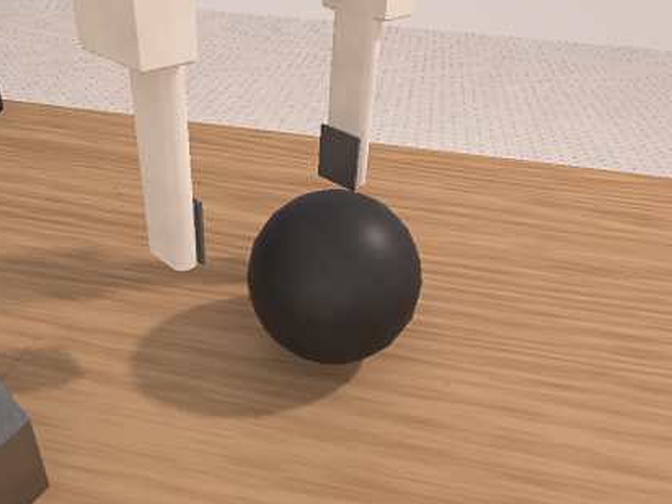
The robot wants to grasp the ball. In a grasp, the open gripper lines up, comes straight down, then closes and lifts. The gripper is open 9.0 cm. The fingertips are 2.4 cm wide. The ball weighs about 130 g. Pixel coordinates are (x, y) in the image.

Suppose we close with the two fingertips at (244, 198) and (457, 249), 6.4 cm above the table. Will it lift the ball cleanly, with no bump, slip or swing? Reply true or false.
false
